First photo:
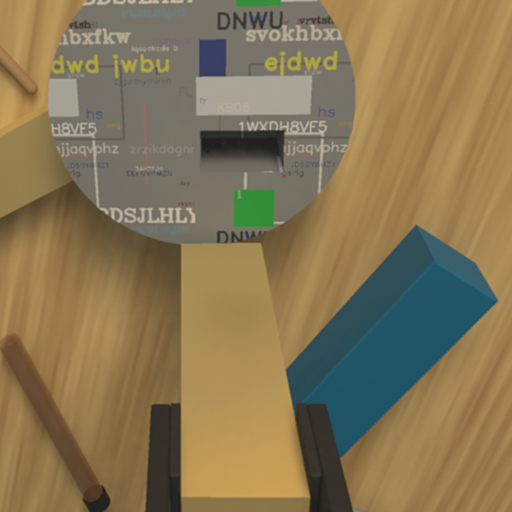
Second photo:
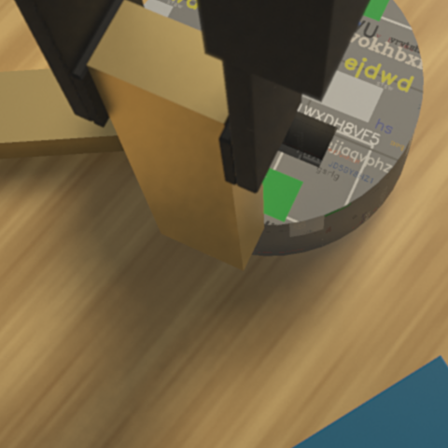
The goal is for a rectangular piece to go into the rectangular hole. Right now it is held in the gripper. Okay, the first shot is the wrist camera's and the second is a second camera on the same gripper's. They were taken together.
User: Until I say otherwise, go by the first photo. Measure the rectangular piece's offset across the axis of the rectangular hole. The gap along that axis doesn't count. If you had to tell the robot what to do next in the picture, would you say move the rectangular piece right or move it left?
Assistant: I'd say move it right.
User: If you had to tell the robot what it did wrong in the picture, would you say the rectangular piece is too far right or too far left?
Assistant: I'd say it's too far left.
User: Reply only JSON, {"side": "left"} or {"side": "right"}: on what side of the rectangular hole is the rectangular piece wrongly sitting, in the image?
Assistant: {"side": "left"}
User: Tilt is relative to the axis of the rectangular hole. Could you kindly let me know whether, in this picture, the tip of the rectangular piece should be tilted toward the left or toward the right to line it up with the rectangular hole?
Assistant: The tip should be tilted toward the right.
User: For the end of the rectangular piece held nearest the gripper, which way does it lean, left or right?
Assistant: right
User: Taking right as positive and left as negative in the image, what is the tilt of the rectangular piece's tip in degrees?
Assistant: -2°
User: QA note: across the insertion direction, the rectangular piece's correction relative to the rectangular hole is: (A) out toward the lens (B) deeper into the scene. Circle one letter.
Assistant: A
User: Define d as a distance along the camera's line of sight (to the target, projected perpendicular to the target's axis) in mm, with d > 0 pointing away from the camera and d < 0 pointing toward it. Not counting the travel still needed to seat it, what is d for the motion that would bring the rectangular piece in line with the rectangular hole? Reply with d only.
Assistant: -34.7
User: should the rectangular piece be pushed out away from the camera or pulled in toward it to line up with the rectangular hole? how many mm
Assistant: pulled in toward the camera, 34.7 mm
